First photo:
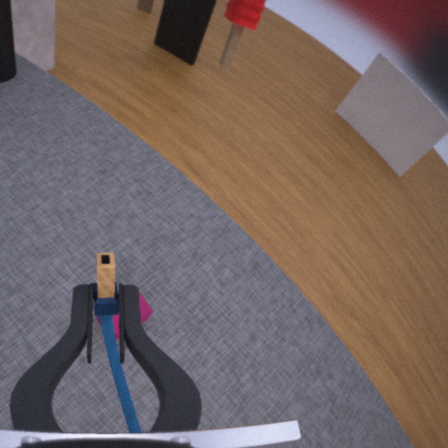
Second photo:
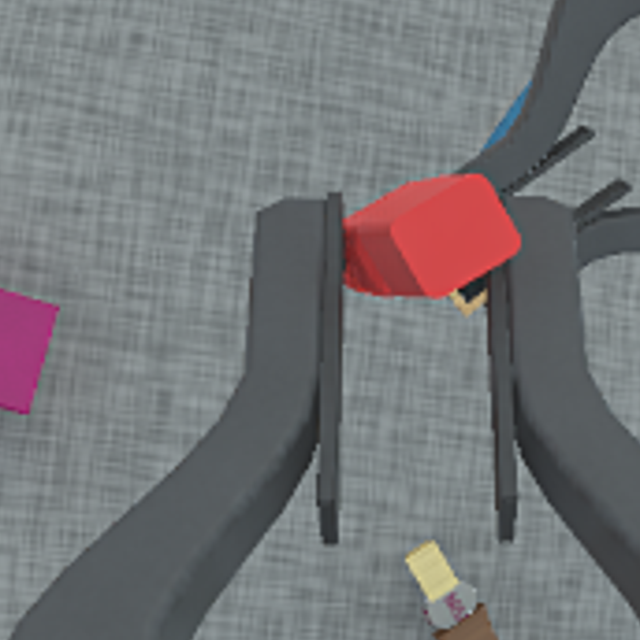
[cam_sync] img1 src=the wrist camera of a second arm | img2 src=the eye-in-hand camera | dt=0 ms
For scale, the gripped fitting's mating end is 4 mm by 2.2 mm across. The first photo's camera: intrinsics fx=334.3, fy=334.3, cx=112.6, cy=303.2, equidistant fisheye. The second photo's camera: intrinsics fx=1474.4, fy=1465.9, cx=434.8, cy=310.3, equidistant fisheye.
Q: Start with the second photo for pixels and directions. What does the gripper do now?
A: Swing the gripped fitting's tail end 7.1 degrees left and 12.7 degrees down in the image, pivoting on its leading end. Twist it 10.0 degrees counterclockwise, as seen from its tail end. Move the gripped fitting 19.2 mm right and 22.2 mm down in the image. Then push it straight in.
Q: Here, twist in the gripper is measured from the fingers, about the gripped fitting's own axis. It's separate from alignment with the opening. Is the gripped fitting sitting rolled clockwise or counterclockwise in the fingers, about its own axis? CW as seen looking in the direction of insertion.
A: Counterclockwise
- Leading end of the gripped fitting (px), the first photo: (223, 67)
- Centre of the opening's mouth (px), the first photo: (105, 259)
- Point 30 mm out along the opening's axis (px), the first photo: (105, 177)
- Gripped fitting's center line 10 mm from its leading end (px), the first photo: (235, 34)
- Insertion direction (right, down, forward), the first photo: [-0.02, 0.67, 0.74]
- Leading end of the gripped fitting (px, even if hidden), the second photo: (363, 237)
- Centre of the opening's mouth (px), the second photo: (474, 287)
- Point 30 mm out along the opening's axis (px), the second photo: (504, 347)
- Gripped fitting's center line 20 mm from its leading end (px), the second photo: (403, 236)
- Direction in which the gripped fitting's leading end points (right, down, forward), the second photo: [-0.22, -0.05, 0.97]
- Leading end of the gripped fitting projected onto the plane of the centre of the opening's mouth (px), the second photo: (339, 138)
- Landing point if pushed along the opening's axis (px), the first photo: (190, 254)
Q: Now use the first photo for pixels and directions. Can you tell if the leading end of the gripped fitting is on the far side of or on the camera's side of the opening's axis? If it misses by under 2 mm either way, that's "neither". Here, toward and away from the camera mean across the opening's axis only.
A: Far side
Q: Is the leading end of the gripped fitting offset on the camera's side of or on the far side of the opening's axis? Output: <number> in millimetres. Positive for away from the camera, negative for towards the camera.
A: 7.8
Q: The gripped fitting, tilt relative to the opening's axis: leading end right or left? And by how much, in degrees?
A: 8.3 degrees left
